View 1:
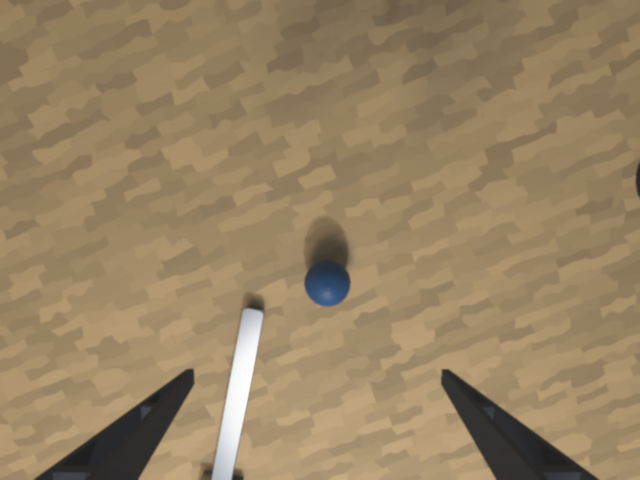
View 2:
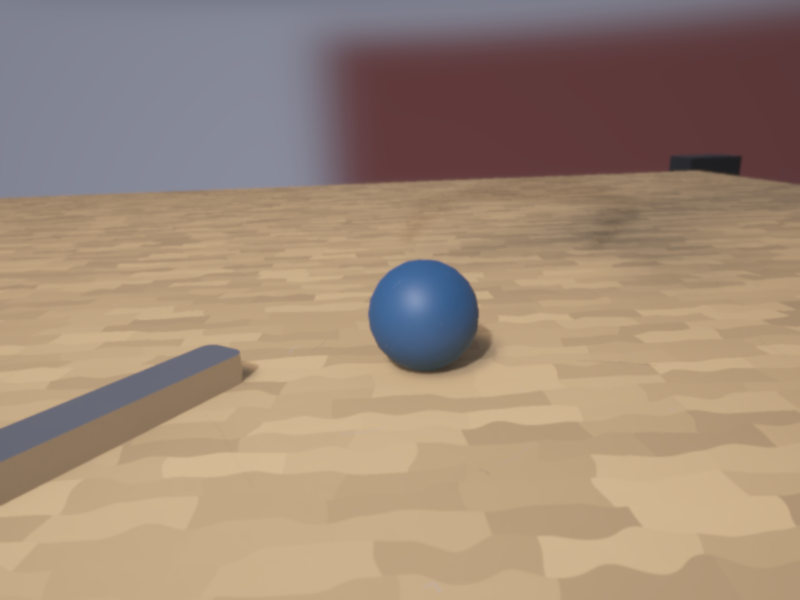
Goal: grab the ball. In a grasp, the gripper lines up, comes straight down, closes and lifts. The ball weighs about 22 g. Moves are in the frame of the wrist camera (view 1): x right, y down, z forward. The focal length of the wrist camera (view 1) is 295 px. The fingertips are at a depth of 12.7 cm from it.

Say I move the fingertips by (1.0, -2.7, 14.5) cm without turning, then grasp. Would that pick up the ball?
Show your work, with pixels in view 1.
Open fingertips: (272, 274) and (387, 274)
Their height above the table: 1.2 cm
Way in: clear.
The fingers overlap it by 2.9 cm from their tips.
Width at the pads: 4.0 cm
Once gripped, the pads press on it about 10° from head-on.
Weight: about 22 g
Center of mass: (327, 282), 0.6 cm horizontally from the middle of where it's gripped
The pads can hold that.
Answer: Yes

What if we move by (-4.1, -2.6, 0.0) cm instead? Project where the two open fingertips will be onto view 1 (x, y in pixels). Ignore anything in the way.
(98, 316) and (345, 317)

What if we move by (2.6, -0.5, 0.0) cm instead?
(255, 364) and (501, 364)

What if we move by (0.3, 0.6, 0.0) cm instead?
(201, 391) and (447, 391)

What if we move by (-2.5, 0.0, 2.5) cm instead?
(166, 353) and (372, 353)
